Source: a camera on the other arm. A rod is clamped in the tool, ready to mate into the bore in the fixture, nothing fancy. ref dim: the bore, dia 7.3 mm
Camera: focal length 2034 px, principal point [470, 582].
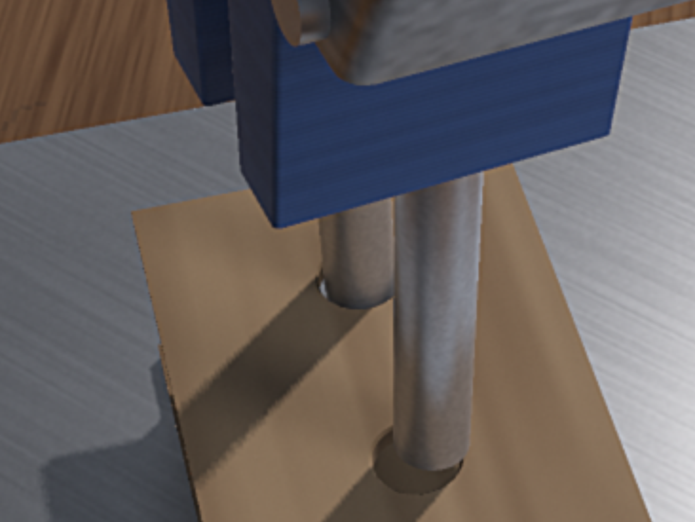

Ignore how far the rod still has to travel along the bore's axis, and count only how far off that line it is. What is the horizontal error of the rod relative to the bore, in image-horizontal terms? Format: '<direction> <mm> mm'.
right 1.3 mm
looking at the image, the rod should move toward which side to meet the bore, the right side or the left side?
the left side
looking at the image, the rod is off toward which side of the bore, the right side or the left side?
the right side
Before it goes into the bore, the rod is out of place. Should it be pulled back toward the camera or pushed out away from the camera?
Pulled back
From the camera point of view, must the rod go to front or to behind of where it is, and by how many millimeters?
To front, 0.6 mm
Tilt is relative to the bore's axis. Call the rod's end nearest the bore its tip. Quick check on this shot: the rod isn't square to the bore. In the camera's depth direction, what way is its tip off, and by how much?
Toward the camera, 2°
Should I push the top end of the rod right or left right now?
Left
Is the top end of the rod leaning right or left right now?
Right
